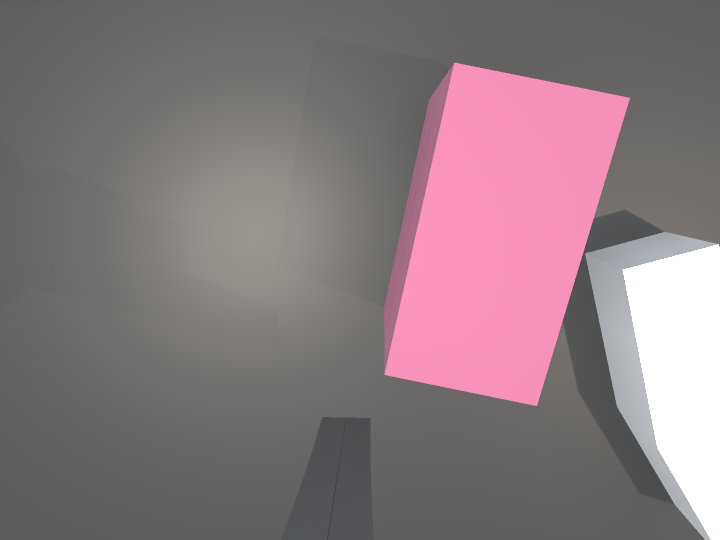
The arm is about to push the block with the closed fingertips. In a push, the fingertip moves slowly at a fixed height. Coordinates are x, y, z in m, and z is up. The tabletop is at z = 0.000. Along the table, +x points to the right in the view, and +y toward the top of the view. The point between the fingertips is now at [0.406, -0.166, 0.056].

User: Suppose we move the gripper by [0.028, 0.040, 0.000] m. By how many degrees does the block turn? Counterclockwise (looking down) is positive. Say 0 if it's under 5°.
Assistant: 0
